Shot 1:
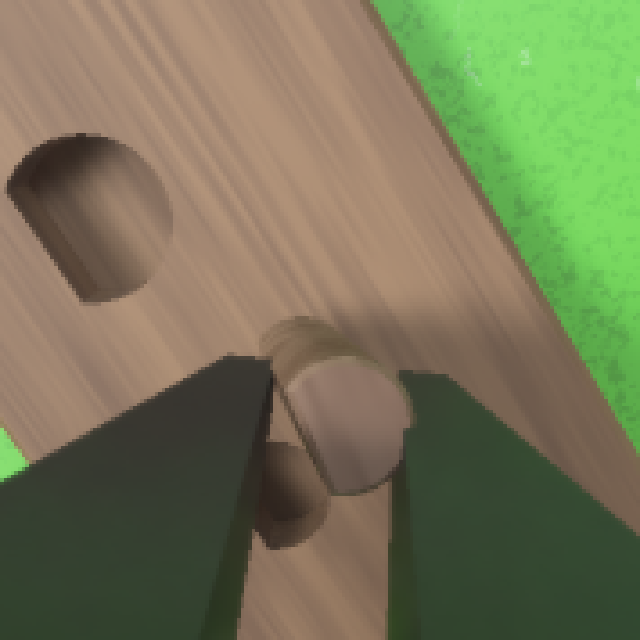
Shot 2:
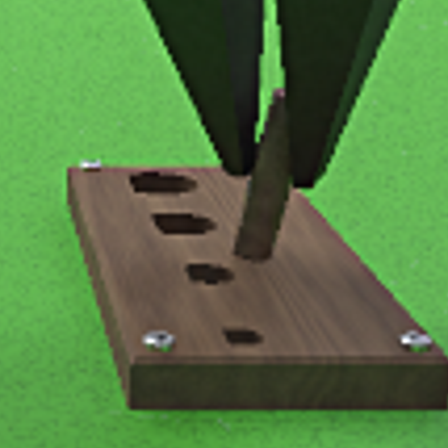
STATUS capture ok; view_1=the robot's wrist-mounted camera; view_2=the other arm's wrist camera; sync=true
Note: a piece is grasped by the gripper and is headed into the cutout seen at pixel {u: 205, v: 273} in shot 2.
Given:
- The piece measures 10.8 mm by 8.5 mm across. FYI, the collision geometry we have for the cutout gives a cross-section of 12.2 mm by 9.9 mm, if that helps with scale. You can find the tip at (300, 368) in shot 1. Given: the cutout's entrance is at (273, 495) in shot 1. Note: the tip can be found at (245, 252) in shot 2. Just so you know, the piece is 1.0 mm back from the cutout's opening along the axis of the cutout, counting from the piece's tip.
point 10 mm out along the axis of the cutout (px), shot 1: (266, 530)
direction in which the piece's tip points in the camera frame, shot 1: [-0.20, -0.12, 0.97]
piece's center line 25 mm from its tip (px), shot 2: (278, 135)
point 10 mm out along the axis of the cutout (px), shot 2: (209, 225)
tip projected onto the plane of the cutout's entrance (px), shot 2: (245, 257)
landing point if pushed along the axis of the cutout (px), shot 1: (301, 365)

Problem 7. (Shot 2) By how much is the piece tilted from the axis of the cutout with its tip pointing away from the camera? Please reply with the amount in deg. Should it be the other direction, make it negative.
-2.2

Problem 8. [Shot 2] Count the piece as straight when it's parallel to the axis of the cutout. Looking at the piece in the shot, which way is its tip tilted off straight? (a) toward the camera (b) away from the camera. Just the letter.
a

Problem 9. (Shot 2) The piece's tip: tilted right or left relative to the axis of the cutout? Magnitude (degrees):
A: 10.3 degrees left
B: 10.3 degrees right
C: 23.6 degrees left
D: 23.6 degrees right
A

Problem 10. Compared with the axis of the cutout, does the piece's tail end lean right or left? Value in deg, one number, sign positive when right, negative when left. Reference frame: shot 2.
10.3

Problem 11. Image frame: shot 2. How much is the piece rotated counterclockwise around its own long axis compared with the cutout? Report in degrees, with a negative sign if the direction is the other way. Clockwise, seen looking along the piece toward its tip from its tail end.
-9.6

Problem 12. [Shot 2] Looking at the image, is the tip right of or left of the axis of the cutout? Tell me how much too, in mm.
right, 7.7 mm

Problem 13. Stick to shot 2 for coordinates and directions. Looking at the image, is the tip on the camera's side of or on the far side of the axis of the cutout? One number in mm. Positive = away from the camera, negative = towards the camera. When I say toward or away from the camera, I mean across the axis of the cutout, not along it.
12.4

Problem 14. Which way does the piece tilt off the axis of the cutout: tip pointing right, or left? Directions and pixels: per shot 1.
left

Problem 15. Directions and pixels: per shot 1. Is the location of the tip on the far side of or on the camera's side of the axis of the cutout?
camera's side

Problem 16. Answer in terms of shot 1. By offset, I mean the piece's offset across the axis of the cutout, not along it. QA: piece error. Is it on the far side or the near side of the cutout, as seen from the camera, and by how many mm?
Near side, 14.6 mm
